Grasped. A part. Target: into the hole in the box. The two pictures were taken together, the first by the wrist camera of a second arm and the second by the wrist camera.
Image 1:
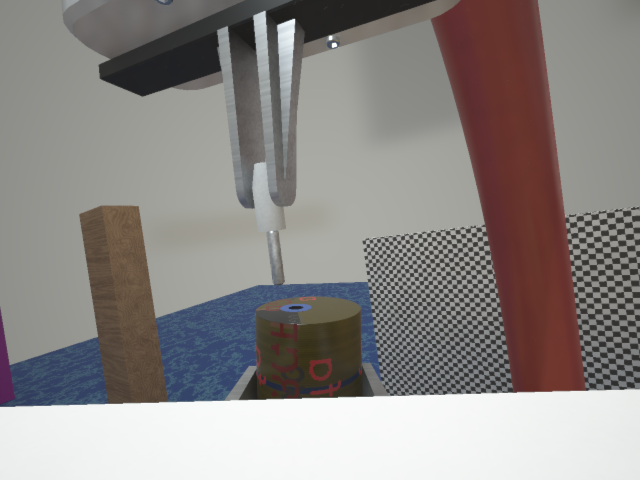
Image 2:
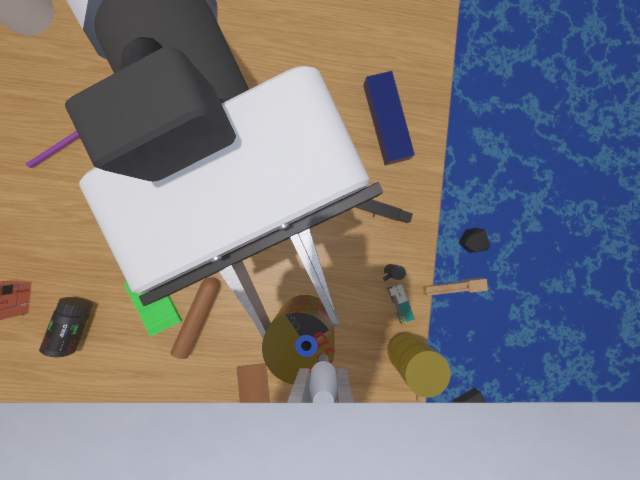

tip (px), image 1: (279, 284)
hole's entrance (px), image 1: (296, 307)
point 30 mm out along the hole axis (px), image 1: (293, 211)
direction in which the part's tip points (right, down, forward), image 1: [0.10, 0.99, 0.13]
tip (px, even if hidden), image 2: (323, 358)
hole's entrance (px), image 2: (306, 345)
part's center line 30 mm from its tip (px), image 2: (323, 388)
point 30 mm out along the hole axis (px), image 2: (298, 382)
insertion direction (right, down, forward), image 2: [0.04, -0.03, 1.00]
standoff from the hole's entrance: 6.6 mm
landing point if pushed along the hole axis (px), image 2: (323, 351)
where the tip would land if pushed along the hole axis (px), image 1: (279, 303)
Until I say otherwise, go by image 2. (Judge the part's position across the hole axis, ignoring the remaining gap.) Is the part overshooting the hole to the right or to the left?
right
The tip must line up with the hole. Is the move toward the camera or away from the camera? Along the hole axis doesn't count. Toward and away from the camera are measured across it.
toward
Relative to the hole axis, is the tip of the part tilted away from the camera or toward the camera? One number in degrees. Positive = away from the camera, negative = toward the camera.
8
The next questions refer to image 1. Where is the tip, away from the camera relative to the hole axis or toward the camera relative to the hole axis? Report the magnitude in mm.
away, 6.2 mm
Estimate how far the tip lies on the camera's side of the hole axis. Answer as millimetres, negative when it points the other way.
-6.2
